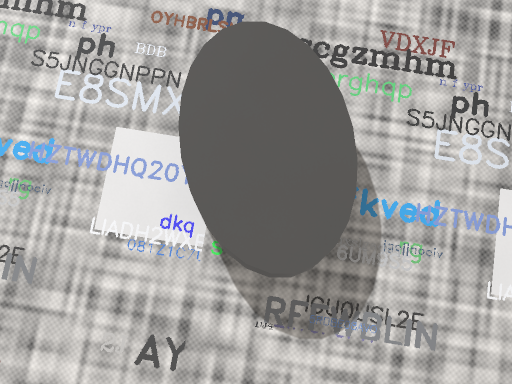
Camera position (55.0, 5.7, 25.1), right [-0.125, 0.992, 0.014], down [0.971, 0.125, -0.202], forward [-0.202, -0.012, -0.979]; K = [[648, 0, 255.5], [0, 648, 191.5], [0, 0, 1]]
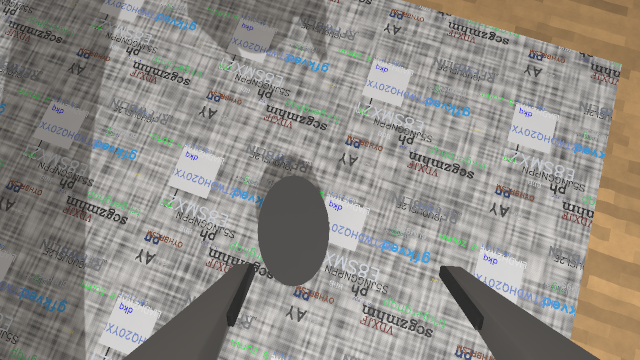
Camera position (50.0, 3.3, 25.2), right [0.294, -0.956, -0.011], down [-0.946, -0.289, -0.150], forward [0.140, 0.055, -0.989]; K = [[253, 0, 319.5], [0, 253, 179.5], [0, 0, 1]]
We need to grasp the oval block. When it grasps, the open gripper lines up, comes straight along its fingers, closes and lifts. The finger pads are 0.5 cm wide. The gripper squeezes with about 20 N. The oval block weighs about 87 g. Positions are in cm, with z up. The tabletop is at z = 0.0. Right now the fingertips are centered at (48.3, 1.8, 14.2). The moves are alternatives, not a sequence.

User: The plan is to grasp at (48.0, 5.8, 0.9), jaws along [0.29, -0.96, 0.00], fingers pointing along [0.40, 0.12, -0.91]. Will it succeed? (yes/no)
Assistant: yes

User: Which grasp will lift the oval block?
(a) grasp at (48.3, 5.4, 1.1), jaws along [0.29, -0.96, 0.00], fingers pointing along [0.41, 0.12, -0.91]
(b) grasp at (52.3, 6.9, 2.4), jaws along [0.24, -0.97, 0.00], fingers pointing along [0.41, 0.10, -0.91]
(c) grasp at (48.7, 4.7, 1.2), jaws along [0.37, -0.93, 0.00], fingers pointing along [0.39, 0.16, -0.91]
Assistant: (a)

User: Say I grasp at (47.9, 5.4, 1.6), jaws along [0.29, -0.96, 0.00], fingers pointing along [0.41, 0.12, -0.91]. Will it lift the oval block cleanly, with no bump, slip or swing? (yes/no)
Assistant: yes

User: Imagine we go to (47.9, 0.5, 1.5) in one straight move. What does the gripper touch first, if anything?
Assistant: The oval block

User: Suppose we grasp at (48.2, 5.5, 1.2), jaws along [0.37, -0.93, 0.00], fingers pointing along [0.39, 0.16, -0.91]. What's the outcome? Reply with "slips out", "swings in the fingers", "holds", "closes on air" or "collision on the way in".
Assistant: holds

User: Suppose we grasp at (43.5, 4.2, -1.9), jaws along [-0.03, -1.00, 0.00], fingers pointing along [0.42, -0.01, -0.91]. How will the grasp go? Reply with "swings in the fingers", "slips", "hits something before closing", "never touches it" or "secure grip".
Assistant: hits something before closing
